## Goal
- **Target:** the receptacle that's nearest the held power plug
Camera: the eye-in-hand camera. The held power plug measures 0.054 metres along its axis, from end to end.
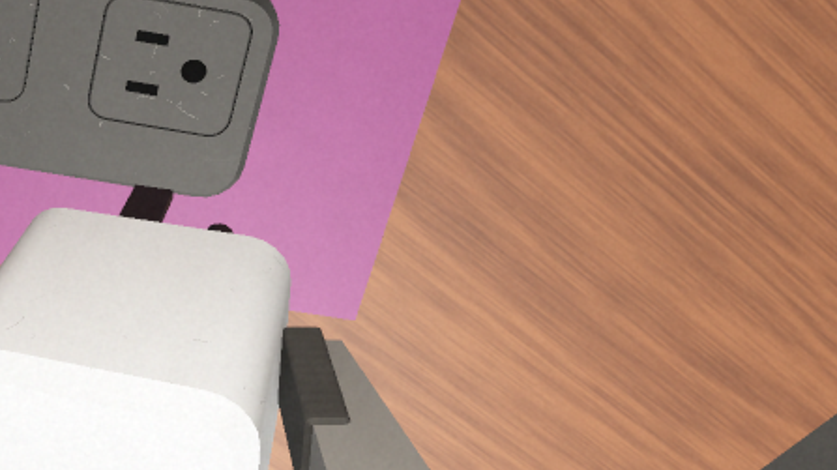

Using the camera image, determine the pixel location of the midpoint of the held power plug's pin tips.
(184, 229)
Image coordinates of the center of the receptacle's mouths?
(168, 67)
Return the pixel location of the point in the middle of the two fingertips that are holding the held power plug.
(115, 361)
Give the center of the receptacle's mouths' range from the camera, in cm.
21.7 cm
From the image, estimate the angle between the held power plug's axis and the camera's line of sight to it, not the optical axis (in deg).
33.5
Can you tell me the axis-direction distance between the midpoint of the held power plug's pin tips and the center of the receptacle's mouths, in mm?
68.2
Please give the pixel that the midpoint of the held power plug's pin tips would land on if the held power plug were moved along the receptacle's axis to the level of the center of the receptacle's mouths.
(164, 67)
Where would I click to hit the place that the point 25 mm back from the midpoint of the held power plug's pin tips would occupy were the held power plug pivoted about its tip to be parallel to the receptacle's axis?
(197, 329)
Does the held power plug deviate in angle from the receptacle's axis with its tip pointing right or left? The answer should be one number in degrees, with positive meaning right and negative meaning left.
15.8
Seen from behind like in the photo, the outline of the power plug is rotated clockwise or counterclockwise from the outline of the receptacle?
counterclockwise
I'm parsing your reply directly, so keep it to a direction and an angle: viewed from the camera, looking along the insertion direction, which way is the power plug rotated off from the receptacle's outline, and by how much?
counterclockwise 10.5°
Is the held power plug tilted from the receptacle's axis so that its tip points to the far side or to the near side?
Far side
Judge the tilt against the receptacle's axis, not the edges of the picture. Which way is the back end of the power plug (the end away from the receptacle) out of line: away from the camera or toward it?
Toward it
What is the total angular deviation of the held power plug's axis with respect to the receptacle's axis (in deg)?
16.0
